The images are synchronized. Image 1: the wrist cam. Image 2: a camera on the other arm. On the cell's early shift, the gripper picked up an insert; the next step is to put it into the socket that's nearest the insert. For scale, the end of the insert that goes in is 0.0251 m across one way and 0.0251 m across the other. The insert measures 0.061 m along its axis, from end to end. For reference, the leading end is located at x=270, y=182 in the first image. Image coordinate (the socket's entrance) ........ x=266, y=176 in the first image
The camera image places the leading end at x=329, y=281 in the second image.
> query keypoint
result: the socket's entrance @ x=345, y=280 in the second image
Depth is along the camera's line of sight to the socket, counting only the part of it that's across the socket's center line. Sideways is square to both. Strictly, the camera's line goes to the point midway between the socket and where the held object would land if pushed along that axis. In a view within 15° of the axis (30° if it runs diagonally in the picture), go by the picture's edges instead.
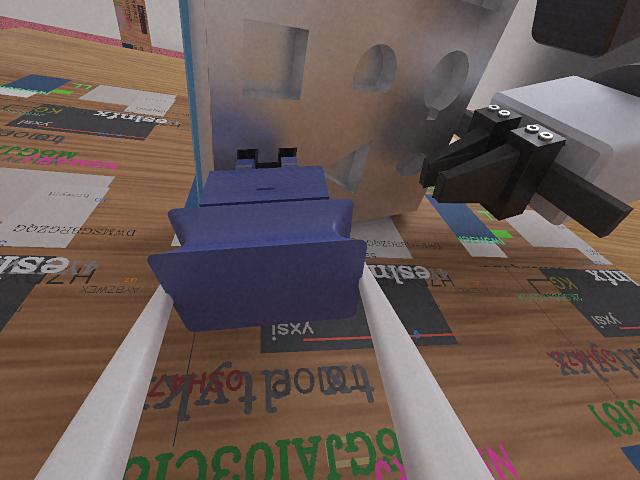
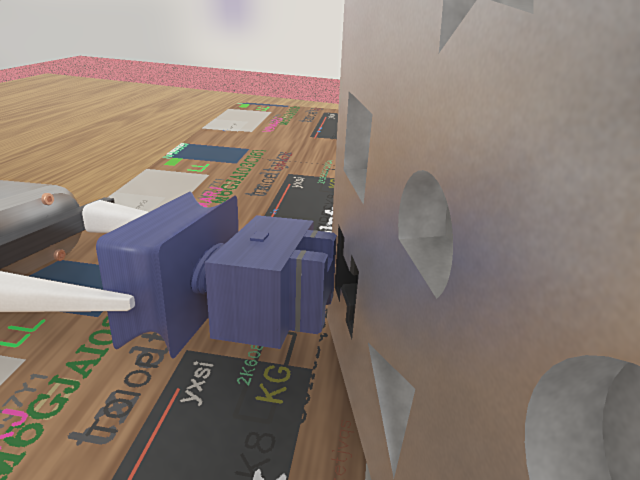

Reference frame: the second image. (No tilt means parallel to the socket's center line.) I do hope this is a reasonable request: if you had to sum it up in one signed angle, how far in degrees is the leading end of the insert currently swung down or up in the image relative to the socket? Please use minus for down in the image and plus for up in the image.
-12°
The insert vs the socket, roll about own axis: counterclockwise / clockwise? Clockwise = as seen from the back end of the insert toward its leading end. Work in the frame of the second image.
Counterclockwise
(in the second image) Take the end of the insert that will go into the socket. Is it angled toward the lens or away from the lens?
Toward the lens
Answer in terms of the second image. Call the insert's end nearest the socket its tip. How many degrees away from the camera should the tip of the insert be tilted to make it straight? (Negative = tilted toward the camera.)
18°
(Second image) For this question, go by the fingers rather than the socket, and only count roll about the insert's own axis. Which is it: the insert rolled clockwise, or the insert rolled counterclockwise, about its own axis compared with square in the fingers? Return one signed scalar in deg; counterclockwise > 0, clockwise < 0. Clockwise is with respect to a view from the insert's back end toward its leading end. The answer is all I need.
0
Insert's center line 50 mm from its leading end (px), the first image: x=268, y=263
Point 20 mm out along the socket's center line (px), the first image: x=282, y=200
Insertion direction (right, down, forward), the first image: [-0.46, -0.63, 0.63]
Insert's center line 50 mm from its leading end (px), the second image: x=188, y=264
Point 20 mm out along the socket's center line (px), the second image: x=285, y=285
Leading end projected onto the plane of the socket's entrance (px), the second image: x=345, y=279
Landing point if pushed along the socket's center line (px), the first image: x=266, y=176
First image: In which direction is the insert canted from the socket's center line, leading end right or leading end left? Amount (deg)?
Right, 18 deg
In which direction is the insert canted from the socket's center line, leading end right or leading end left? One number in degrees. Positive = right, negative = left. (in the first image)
18
